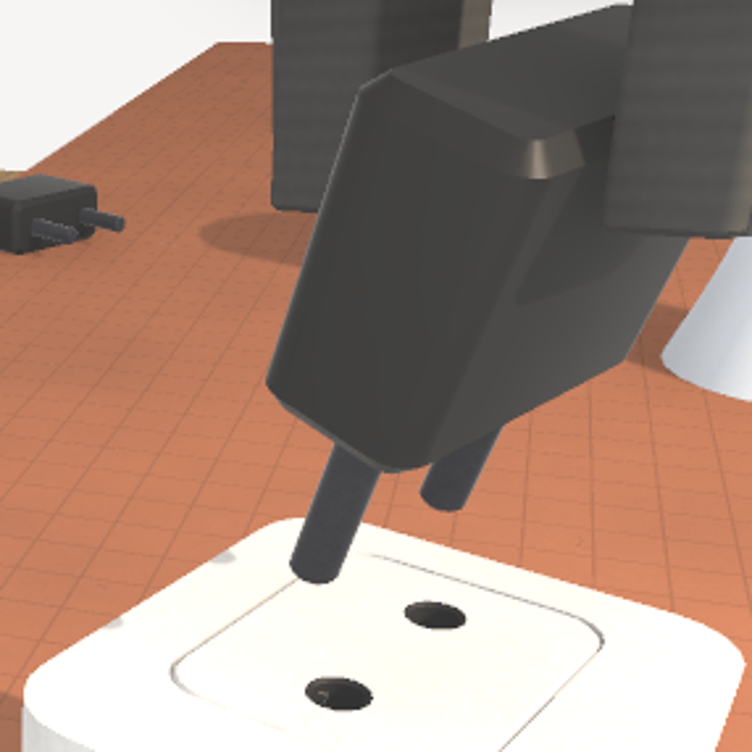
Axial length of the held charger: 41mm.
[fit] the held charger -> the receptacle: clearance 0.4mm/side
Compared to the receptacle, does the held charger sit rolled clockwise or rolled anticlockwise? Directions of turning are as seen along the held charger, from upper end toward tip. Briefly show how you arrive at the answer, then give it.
Across its tip, its midline runs from (360, 522) to (396, 547)
Matched to the receptacle, that would run from (359, 523) to (398, 546)
So it's rolled about 8° clockwise
Answer: clockwise
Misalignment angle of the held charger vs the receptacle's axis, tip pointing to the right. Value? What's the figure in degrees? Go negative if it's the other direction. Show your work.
Tip at (378, 535)
30 mm back along its center line: (517, 217)
If it were straight, that would be at (440, 183)
The difference has a component of 81.5 px to the right
At about 13.86 px/mm, that's 81.5 / 13.86 = 5.9 mm
Its upper end leans asin(5.9 / 30) = 11° that way, so its tip points to the left
Answer: -11
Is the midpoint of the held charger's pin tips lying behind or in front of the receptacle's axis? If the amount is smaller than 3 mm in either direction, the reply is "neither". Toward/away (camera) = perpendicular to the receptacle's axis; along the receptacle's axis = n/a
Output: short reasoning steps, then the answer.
Tip at (378, 535), receptacle at (389, 652)
Gap along the axis ≈ 10.7 mm
Pushed straight in, it lands at (360, 638)
Its miss has a component of 9.9 px away from the viewer
Scale that way ≈ 5.12 px/mm
Offset = 9.9 / 5.12 = 1.9 mm
Answer: neither
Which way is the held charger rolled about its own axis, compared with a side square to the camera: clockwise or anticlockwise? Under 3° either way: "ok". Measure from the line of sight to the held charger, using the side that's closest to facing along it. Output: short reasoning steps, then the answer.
Across its tip, its midline runs from (360, 522) to (396, 547)
Square to the camera, that would run from (356, 527) to (401, 543)
So it's rolled about 25° clockwise
Answer: clockwise
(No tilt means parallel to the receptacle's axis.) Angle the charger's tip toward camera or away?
toward
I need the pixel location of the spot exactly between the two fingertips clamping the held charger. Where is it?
(528, 207)
